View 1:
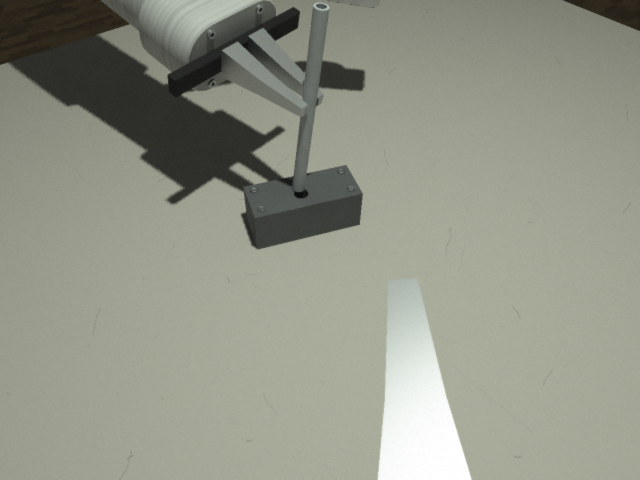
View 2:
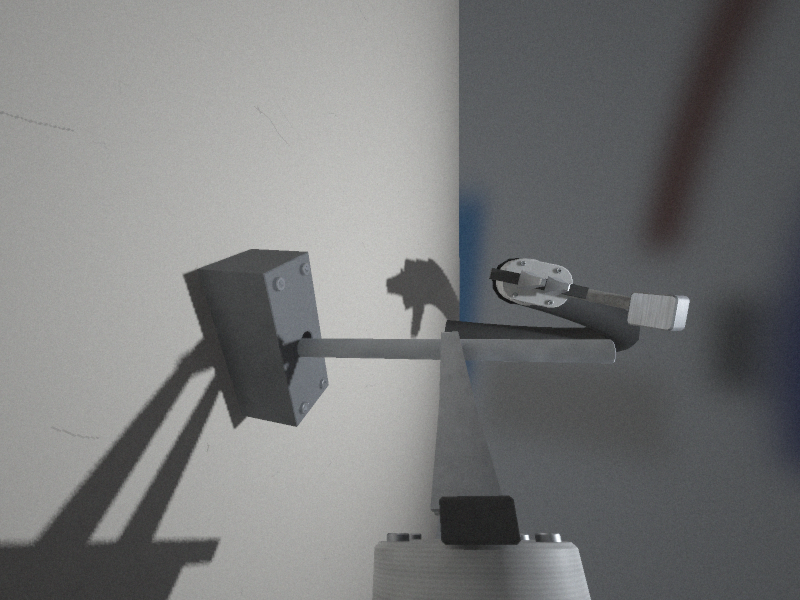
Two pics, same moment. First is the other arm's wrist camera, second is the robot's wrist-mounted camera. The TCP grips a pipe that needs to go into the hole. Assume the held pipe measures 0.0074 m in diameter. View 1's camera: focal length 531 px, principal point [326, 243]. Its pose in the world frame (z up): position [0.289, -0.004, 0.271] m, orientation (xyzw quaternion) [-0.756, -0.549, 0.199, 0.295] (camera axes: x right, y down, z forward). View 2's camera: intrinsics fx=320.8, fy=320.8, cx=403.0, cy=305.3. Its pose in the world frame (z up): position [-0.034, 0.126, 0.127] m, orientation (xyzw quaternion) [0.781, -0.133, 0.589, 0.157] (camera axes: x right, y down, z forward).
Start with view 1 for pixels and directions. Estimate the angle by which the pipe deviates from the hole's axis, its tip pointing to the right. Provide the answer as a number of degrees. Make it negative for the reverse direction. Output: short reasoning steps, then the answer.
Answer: Tip at [298, 187]
50 mm back along its center line: [307, 117]
If it were straight, that would be at [296, 117]
The difference has a component of 10.5 px to the right
At about 1.9 px/mm, that's 10.5 / 1.9 = 5.5 mm
Its back end leans asin(5.5 / 50) = 6° that way, so its tip points to the left
Final answer: -6
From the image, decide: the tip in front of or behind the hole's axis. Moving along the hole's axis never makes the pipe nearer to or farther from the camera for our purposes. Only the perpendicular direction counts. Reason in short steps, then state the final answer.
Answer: View 1: tip at [298, 187], hole at [301, 193]
View 2: tip at [302, 347], hole at [307, 341]
Let g be the gap along the axis, d the offset away from view 1's camera, and s the offset to the right in view 1
s ≈ -1.6 mm
In view 1 it looks 3.2 mm out along the axis: 0.73 g + 0.68 d = 3.2
In view 2 it looks -1.3 mm out along the axis: 0.86 g - 0.49 d - 0.15 s = -1.3
Solving: g = 0.6 mm, d = 4.1 mm
Final answer: behind
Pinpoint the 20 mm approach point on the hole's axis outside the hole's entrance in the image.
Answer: [300, 167]
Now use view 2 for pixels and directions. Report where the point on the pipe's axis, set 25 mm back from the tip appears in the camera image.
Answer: [360, 348]
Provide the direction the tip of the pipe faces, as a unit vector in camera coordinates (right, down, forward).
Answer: [-0.96, 0.02, 0.26]
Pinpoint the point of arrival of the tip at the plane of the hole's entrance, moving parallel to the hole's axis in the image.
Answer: [301, 347]
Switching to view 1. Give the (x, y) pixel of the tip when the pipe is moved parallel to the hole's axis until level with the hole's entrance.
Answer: [298, 188]
